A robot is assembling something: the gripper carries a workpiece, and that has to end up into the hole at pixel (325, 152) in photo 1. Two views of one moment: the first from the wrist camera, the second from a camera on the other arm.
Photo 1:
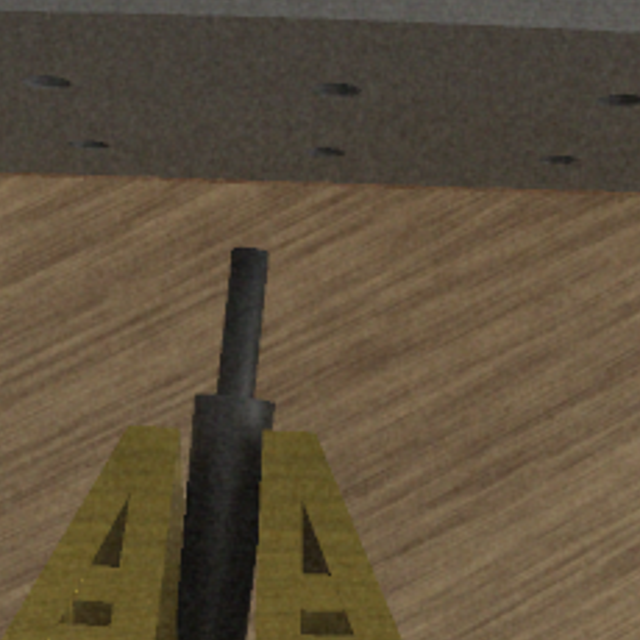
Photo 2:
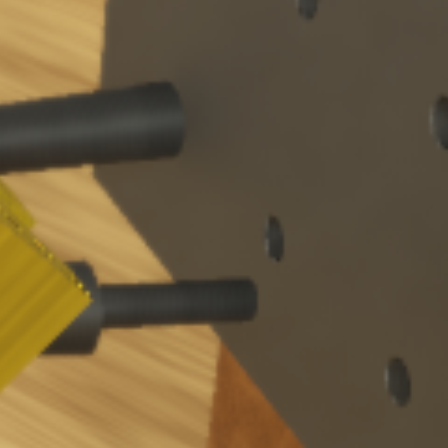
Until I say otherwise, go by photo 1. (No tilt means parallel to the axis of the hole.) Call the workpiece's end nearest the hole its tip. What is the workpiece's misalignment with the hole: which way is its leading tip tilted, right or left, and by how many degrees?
Right, 3.8 degrees
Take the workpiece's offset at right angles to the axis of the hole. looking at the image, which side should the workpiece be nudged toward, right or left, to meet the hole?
right
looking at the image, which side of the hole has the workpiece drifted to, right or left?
left
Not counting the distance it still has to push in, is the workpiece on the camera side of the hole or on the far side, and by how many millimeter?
On the camera side, 5.5 mm.
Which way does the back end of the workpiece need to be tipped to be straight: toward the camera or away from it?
The back end needs to be tipped away from the camera.
